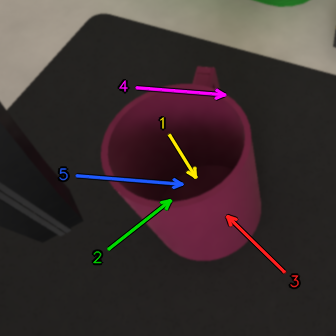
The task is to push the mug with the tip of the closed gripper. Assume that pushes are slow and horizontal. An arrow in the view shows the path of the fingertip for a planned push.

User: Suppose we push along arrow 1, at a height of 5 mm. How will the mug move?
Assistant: It slides along with almost no turn.
